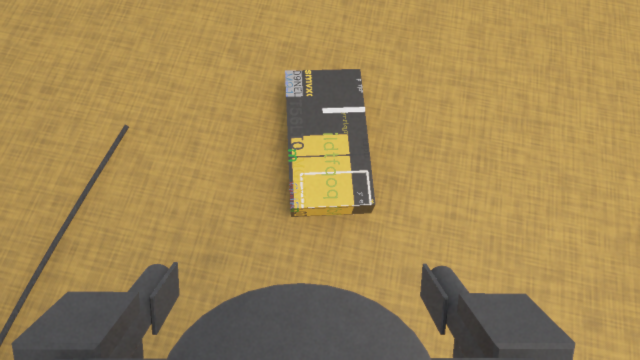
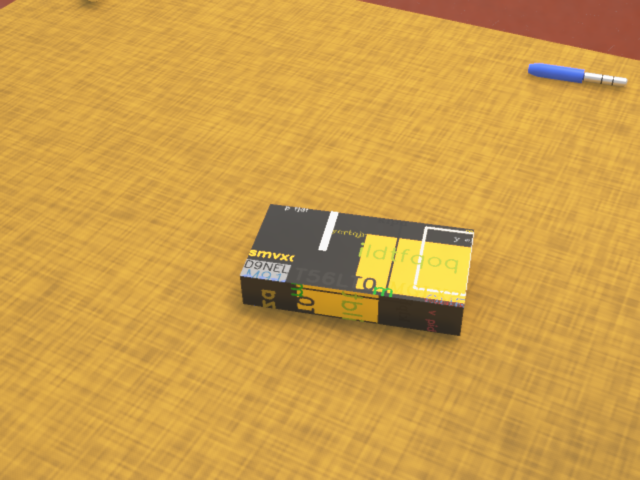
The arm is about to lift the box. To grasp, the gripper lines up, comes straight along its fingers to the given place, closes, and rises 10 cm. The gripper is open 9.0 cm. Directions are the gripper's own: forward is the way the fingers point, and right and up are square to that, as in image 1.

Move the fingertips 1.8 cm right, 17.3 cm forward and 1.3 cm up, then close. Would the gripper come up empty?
No.

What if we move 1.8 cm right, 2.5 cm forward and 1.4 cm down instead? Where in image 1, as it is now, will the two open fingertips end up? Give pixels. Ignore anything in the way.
[239, 283] and [444, 284]

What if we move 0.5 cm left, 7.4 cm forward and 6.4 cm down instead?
[211, 325] and [371, 325]

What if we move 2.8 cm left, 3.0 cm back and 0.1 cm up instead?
[58, 318] and [356, 318]
